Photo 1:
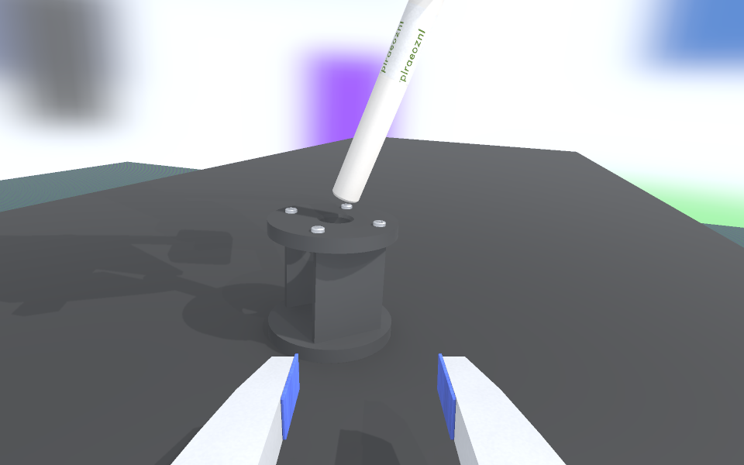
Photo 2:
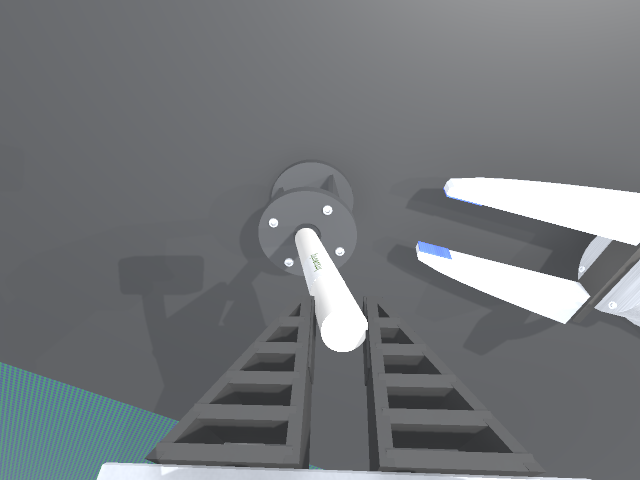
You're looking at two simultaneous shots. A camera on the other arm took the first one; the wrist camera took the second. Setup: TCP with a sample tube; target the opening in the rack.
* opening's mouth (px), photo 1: (335, 218)
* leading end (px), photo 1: (344, 196)
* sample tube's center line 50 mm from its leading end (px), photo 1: (389, 90)
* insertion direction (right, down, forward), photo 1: [-0.05, 0.96, 0.28]
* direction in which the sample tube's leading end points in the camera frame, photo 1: [-0.38, 0.86, 0.35]
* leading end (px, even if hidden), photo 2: (305, 238)
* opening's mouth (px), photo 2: (307, 235)
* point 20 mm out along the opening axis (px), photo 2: (304, 253)
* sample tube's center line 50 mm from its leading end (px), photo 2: (316, 264)
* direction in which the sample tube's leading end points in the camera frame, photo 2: [-0.13, -0.23, 0.97]
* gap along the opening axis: 10.0 mm
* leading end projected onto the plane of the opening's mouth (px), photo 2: (307, 229)
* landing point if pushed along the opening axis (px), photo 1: (344, 218)

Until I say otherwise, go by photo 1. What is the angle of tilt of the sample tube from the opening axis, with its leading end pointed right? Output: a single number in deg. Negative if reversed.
-19

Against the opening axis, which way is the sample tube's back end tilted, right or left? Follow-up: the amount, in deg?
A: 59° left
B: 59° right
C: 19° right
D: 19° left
C

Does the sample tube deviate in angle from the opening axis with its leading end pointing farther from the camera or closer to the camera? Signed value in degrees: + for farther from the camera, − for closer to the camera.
7

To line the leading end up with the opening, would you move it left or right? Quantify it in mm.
left, 3.9 mm

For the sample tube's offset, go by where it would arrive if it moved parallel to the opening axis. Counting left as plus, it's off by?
-3.9 mm

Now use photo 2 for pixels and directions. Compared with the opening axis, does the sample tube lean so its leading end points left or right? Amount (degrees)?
left, 7°

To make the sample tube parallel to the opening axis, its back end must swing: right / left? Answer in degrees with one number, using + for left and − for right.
7
